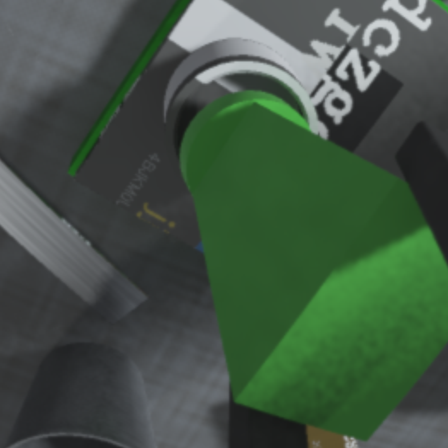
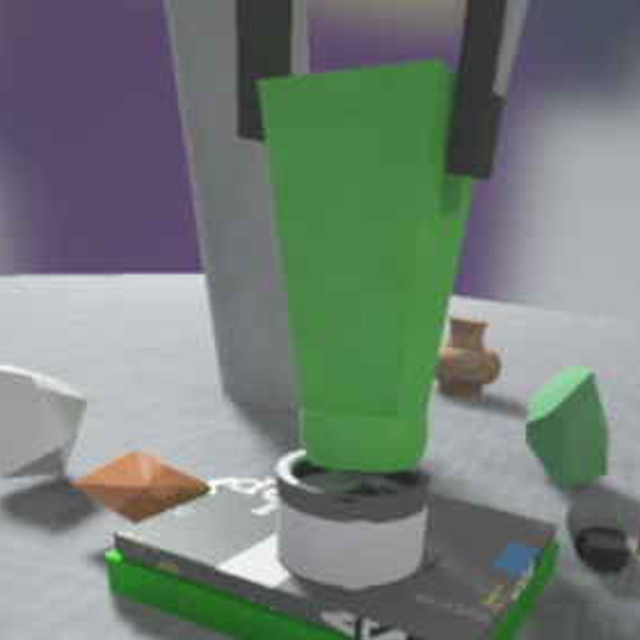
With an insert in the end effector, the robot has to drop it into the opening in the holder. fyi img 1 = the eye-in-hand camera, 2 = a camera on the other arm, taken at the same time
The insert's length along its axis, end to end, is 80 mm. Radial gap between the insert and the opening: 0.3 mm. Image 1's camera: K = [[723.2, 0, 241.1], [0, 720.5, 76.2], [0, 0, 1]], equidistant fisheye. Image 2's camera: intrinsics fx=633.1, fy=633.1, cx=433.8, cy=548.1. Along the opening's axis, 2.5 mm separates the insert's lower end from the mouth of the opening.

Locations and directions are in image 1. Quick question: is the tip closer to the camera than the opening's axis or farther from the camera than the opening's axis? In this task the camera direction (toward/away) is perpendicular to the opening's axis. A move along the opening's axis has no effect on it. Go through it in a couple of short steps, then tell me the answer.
Image 1: tip at x=238, y=146, opening at x=242, y=135
Image 2: tip at x=363, y=462, opening at x=355, y=470
Let g be the gap along the axis, d the offset away from image 1's camera, and s the offset to the right in image 1
s ≈ -1.6 mm
In image 1 it looks 2.2 mm out along the axis: 0.37 g + 0.93 d + 0.01 s = 2.2
In image 2 it looks 2.1 mm out along the axis: 0.94 g + 0.12 d + 0.31 s = 2.1
Solving: g = 2.6 mm, d = 1.4 mm
=> farther
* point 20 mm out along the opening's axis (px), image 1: x=251, y=167
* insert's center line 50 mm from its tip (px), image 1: x=312, y=239
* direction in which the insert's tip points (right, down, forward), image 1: [-0.28, -0.26, 0.92]
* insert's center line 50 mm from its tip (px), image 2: x=371, y=247
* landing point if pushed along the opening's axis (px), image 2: x=362, y=472
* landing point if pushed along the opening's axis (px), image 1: x=237, y=142

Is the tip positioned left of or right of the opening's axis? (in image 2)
right

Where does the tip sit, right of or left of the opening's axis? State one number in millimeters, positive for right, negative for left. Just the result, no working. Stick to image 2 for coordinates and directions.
+1.8
